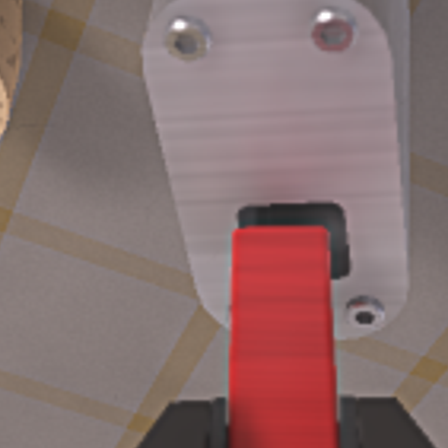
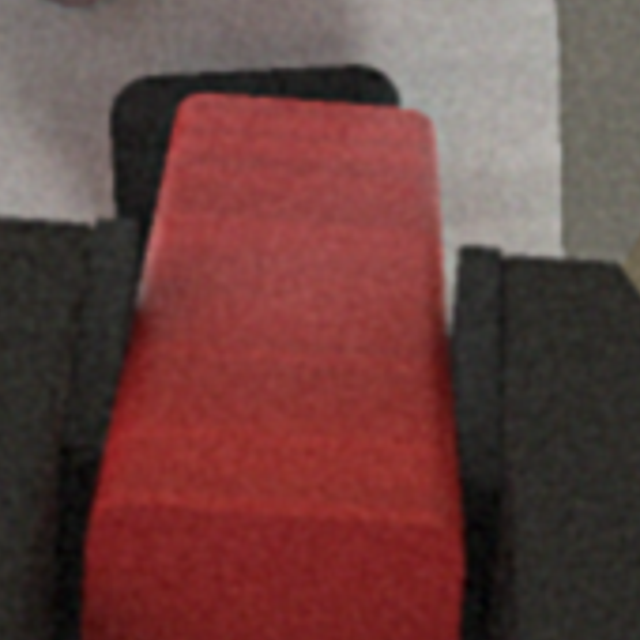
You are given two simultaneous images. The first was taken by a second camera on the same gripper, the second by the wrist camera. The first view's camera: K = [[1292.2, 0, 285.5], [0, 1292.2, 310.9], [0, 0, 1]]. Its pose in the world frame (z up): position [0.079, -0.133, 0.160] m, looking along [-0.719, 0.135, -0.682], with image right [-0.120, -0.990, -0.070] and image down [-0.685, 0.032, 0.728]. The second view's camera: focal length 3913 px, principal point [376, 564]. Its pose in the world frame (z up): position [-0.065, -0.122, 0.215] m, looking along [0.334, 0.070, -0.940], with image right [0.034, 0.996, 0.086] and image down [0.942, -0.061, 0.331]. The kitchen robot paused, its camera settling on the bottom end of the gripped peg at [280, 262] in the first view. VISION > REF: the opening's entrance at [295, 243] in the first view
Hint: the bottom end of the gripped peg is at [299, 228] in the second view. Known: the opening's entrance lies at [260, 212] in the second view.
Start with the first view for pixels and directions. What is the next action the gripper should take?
Tilt the gripped peg's tail end 5° to the left, pivoting on its tip. Roll it 6° anticlockwise, as seen from its tail end. Move the gripped peg 1 mm to the right. Then guide it straight in.
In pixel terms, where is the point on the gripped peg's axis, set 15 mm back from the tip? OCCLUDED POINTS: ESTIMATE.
[282, 360]
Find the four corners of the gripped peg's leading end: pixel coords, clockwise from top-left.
[231, 228], [328, 226], [327, 294], [235, 296]
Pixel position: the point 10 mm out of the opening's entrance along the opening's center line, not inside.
[289, 305]
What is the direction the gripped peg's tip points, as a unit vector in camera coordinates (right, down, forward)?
[-0.02, -0.72, 0.69]
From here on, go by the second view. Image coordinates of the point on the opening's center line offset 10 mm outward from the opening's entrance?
[274, 273]
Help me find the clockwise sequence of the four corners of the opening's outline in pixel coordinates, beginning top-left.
[106, 77], [400, 62], [409, 343], [123, 360]
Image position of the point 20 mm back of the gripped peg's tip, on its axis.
[289, 366]
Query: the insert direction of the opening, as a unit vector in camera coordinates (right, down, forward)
[-0.09, -0.33, 0.94]
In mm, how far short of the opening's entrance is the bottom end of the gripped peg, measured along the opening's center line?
3 mm
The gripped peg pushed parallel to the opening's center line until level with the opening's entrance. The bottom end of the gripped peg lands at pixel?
[294, 210]
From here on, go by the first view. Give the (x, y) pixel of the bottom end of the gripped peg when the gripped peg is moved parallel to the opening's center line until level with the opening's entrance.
[282, 243]
